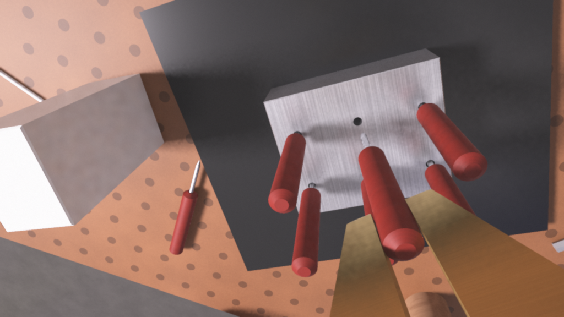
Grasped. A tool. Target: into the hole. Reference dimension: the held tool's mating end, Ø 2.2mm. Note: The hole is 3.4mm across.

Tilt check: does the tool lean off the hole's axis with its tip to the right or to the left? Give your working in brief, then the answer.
Tip at [362, 132]
50 mm back along its center line: [389, 208]
If it were straight, that would be at [379, 212]
The difference has a component of 10.8 px to the right
At about 4.51 px/mm, that's 10.8 / 4.51 = 2.4 mm
Its tail end leans asin(2.4 / 50) = 3° that way, so its tip points to the left
Answer: Left

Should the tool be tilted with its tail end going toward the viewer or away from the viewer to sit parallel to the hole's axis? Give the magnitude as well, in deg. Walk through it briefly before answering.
Tip at [362, 132]
50 mm back along its center line: [389, 208]
If it were straight, that would be at [379, 212]
The difference has a component of 1.9 px toward the viewer
At about 3.66 px/mm, that's 1.9 / 3.66 = 0.5 mm
Its tail end leans asin(0.5 / 50) = 1° that way, so its tip points away from the viewer
Answer: Away, 1°
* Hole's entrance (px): [357, 121]
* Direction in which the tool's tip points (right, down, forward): [0.08, -0.42, 0.91]
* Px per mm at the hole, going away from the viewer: 2.4
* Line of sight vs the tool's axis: 22°
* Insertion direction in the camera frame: [0.12, -0.44, 0.89]
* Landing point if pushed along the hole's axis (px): [360, 122]
